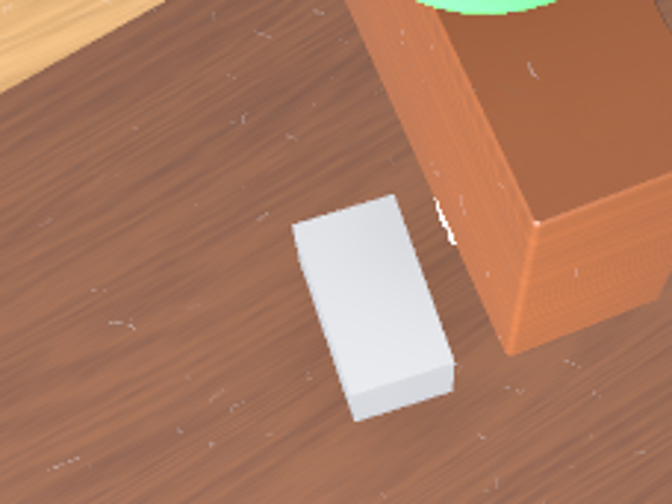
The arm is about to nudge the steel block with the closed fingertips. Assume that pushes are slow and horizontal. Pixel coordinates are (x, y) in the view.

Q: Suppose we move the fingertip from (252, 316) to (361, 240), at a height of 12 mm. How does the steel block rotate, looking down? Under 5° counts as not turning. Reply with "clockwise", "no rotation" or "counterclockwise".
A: clockwise
